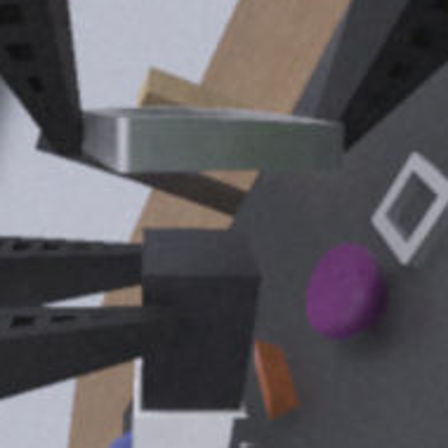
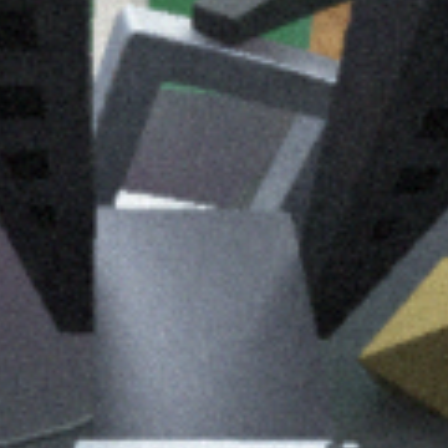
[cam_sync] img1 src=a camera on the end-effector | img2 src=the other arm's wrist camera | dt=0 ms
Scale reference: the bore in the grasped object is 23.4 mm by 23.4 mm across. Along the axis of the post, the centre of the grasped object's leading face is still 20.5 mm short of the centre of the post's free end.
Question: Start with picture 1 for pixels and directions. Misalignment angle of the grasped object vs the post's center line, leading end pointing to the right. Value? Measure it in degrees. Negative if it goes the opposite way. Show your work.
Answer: Leading end at [196, 154]
10 mm back along its center line: [198, 96]
If it were straight, that would be at [199, 97]
The difference has a component of 1.2 px to the left
At about 6.0 px/mm, that's 1.2 / 6.0 = 0.2 mm
Its back end leans asin(0.2 / 10) = 1° that way, so its leading end points to the right
=> 1
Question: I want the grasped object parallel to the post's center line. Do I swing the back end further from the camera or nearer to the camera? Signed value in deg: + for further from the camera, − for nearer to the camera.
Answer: -8
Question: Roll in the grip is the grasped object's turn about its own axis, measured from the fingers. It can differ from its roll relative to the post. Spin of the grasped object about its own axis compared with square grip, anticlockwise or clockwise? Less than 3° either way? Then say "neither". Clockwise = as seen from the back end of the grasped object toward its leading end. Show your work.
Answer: Across its leading end, its midline runs from [92, 157] to [286, 155]
Square in the fingers, that would run from [91, 153] to [298, 159]
So it's rolled about 17° anticlockwise
=> Anticlockwise
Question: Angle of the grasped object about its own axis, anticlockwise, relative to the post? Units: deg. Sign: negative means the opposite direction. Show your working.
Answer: Across its leading end, its midline runs from [92, 157] to [286, 155]
Matched to the post, that would run from [91, 153] to [298, 159]
So it's rolled about 17° anticlockwise
=> 17
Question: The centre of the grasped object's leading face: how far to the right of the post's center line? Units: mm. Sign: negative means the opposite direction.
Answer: -1.2
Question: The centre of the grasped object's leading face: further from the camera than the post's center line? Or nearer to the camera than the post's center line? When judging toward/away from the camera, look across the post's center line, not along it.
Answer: Nearer
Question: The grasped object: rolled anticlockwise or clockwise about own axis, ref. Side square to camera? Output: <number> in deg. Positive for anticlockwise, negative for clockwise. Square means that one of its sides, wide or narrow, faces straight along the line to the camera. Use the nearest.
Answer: 22
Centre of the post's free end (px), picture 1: [197, 249]
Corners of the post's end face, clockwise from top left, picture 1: [142, 226], [242, 229], [261, 276], [141, 274]
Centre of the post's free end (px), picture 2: [187, 277]
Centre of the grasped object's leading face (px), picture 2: [215, 169]
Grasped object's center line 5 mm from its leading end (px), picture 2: [207, 149]
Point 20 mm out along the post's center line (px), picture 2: [178, 180]
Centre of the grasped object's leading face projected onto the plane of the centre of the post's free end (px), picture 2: [230, 268]
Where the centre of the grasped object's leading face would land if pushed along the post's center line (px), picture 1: [190, 260]
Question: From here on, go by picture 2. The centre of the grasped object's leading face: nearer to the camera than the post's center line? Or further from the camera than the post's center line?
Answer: Nearer
